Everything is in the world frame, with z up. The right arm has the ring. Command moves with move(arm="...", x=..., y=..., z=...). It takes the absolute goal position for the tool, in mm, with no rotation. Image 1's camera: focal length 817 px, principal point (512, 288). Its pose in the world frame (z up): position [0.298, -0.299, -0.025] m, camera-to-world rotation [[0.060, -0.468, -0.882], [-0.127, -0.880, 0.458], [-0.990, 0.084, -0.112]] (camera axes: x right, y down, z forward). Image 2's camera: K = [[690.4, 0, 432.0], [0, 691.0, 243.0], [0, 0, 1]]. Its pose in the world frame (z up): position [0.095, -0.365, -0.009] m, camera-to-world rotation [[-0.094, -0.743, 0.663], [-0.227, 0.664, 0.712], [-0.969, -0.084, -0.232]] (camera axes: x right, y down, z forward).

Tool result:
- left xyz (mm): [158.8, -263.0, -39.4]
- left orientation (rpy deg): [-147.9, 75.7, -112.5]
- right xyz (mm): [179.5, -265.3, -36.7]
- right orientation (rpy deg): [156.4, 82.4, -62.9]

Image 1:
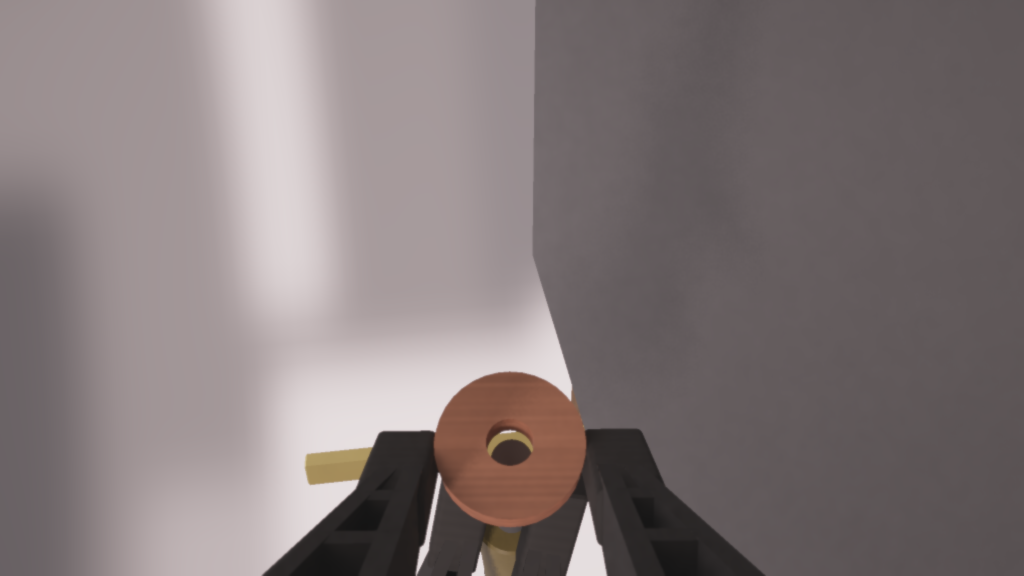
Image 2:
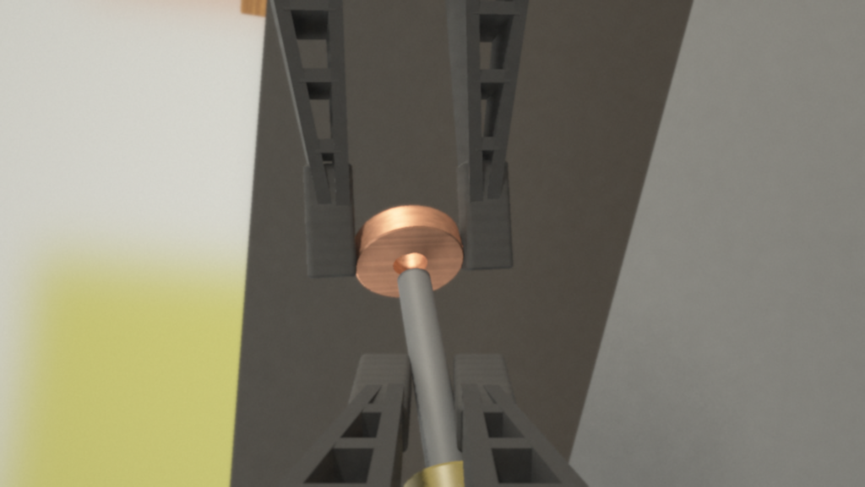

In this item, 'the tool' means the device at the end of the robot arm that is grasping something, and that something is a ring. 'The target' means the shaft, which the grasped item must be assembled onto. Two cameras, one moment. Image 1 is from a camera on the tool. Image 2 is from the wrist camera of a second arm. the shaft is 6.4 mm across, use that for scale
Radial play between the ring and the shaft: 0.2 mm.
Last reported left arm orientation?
[-147.9, 75.7, -112.5]

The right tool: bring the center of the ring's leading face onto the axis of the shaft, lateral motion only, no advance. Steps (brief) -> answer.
Now at [179.5, -265.3, -36.7]
Move by [0.0, 0.0, -0.2]
x: 179.5 + 0.0 = 179.5
y: -265.3 + 0.0 = -265.3
z: -36.7 - 0.2 = -36.9
Answer: move(arm="right", x=179.5, y=-265.3, z=-36.9)
